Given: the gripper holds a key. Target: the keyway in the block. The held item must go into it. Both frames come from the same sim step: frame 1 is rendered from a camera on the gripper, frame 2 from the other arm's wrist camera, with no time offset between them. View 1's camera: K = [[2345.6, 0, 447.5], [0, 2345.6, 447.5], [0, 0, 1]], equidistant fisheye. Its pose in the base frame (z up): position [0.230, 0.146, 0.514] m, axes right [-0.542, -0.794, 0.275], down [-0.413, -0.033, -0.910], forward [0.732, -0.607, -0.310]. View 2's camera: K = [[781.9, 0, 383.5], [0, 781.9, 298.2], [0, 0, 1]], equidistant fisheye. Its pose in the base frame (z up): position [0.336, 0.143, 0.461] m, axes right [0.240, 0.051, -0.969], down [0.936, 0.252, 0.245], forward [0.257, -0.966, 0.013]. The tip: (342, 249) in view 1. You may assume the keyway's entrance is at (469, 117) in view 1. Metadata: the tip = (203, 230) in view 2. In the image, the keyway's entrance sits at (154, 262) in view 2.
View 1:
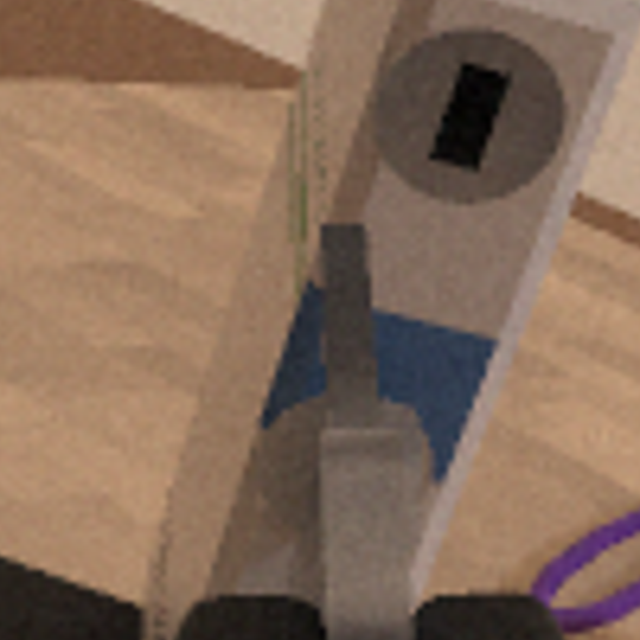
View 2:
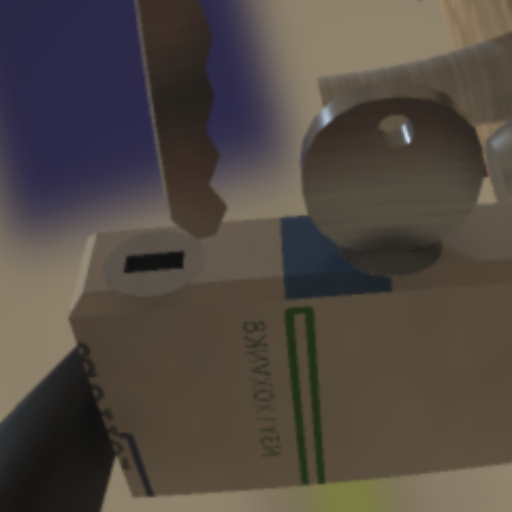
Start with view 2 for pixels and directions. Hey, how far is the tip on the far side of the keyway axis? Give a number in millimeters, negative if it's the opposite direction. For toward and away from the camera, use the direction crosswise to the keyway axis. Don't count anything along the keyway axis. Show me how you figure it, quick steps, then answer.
View 2: tip at (203, 230), keyway at (154, 262)
View 1: tip at (342, 249), keyway at (469, 117)
Let g be the gap along the axis, d the offset away from view 2's camera, and s the offset to the right in view 2
s ≈ 6.1 mm
In view 2 it looks 2.2 mm out along the axis: 0.8 g + 0.6 d - 0.02 s = 2.2
In view 1 it looks -9.2 mm across the axis (right is positive): 0.96 d - 0.29 s = -9.2
Solving: g = 8.7 mm, d = -7.7 mm
Answer: -7.7
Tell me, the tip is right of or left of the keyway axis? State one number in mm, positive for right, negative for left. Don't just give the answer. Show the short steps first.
Tip at (203, 230), keyway at (154, 262)
Gap along the axis ≈ 8.7 mm
Pushed straight in, it lands at (213, 293)
Its miss has a component of 52.3 px right
Scale that way ≈ 8.61 px/mm
Offset = 52.3 / 8.61 = 6.1 mm
Answer: 6.1
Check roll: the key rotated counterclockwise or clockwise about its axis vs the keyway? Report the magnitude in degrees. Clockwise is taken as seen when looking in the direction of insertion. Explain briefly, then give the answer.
Across its tip, its midline runs from (194, 232) to (212, 227)
Matched to the keyway, that would run from (194, 231) to (212, 229)
So it's rolled about 18° counterclockwise
Answer: counterclockwise, 18 degrees
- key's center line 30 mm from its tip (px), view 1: (357, 518)
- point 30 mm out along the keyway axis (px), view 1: (509, 346)
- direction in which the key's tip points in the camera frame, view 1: [-0.06, -0.54, 0.84]
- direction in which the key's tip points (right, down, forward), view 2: [-0.02, 0.76, 0.65]
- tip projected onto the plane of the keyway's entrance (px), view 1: (339, 189)
